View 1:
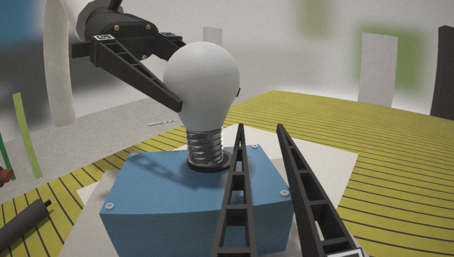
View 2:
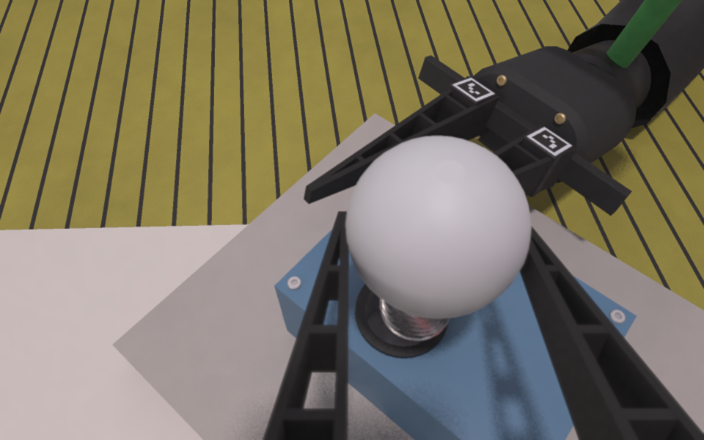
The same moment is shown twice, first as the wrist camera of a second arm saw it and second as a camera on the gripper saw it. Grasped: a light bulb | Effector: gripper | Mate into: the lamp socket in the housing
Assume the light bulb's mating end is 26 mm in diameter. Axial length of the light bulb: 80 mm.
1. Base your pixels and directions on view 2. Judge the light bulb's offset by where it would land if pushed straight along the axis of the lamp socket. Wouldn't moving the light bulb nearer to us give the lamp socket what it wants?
Yes
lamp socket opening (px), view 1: (210, 158)
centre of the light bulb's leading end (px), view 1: (205, 159)
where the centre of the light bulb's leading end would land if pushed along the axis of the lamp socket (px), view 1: (206, 160)
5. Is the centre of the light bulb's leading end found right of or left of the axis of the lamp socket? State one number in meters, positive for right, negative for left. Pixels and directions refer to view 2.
+0.0042
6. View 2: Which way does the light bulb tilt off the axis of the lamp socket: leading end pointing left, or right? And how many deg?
0°
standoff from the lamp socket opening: 0.0012 m
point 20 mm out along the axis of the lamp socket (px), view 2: (407, 286)
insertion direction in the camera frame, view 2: [0.00, 0.55, 0.84]
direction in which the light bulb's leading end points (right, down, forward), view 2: [0.00, 0.54, 0.84]
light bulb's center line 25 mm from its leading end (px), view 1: (203, 126)
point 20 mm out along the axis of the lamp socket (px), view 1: (208, 132)
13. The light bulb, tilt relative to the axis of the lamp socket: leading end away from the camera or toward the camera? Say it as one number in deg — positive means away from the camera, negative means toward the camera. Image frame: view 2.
0
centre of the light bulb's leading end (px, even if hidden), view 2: (414, 308)
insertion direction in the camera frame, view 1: [0.01, 0.94, 0.34]
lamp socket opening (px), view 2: (402, 310)
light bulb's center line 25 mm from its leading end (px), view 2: (422, 278)
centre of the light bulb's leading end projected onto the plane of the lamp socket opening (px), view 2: (414, 310)
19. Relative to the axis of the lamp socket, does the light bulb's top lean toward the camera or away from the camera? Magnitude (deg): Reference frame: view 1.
0°
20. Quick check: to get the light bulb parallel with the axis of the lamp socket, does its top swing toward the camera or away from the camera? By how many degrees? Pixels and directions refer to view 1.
0°
